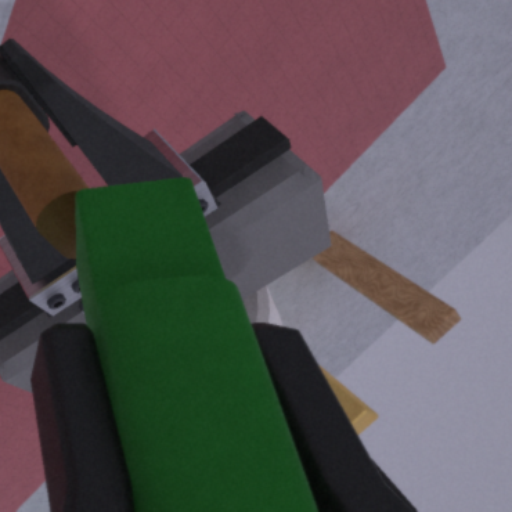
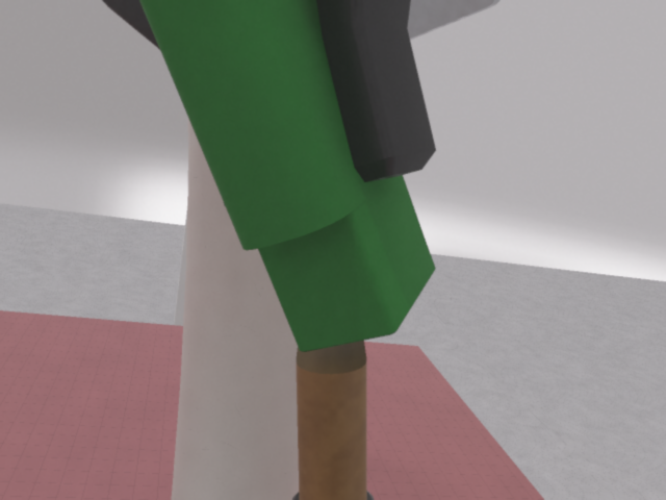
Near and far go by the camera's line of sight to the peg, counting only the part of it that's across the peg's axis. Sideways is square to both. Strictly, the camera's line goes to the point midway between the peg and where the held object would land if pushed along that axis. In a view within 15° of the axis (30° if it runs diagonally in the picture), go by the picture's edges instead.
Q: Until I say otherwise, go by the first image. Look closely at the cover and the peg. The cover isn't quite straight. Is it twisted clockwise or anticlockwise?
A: clockwise

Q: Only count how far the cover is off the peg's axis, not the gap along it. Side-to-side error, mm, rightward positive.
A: 5.8 mm

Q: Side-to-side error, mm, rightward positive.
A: 5.8 mm

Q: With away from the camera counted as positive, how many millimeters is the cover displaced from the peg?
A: -1.5 mm

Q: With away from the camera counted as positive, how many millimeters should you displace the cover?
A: 1.5 mm

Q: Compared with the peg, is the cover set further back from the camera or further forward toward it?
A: Further forward

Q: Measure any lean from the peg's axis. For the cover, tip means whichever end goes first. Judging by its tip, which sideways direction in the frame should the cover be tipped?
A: Left

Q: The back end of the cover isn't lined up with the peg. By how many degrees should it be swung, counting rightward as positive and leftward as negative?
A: +20°

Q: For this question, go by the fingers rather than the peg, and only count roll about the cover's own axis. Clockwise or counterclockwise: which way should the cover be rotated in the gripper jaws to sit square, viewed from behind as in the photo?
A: Clockwise

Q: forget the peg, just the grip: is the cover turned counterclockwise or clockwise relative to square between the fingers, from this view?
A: counterclockwise

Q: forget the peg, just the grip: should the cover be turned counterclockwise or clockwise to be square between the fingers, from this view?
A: clockwise
